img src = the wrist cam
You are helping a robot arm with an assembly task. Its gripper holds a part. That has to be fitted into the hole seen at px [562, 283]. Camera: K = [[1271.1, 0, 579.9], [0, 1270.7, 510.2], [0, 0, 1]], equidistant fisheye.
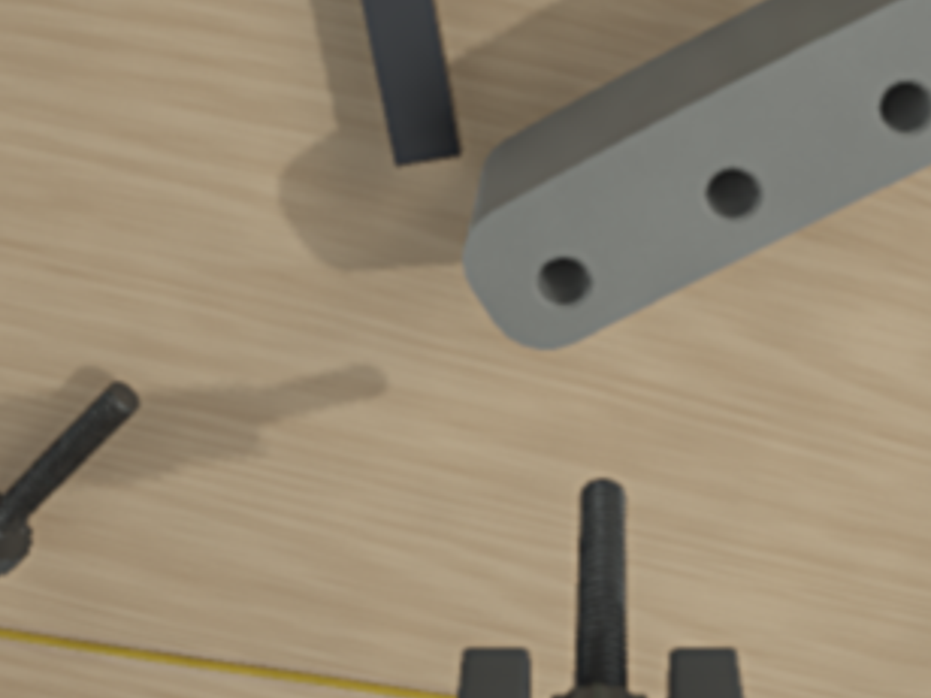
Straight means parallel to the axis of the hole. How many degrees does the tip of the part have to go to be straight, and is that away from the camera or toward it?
9.4°, away from the camera
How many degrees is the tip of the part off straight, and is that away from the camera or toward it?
9.4°, toward the camera
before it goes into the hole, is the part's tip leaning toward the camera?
yes
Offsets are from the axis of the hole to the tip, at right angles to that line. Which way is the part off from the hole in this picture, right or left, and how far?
Right, 6.3 mm
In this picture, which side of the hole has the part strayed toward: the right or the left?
It has strayed toward the right.
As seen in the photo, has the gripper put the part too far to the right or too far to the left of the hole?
It has put it too far to the right.
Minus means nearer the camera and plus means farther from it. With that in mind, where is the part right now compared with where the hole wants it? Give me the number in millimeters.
+34.1 mm
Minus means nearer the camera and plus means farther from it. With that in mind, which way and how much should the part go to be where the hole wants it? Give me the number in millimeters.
-34.1 mm
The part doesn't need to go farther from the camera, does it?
No, it doesn't.
